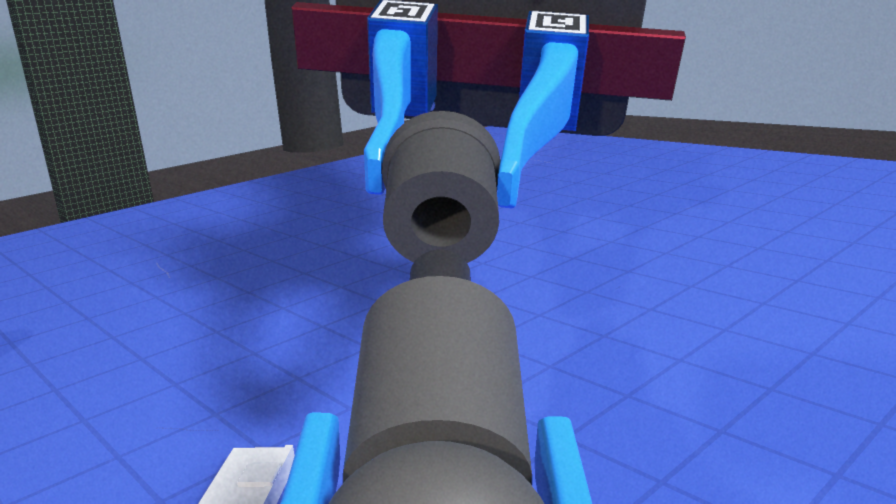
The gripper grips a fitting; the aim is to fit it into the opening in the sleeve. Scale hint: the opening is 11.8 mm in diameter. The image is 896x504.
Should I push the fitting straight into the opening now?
Yes. It's lined up and straight, so slide it straight in.

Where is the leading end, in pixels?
(440, 272)

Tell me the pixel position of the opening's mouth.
(441, 222)

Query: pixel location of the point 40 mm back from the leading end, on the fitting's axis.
(437, 455)

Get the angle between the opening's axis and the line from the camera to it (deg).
33.7°

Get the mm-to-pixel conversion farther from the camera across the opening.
4.2

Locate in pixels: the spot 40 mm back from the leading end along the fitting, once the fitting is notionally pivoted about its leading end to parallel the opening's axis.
(437, 455)

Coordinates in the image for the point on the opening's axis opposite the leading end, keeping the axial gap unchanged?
(440, 272)

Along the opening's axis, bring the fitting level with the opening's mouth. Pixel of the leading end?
(441, 222)

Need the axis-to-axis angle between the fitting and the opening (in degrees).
0.0°
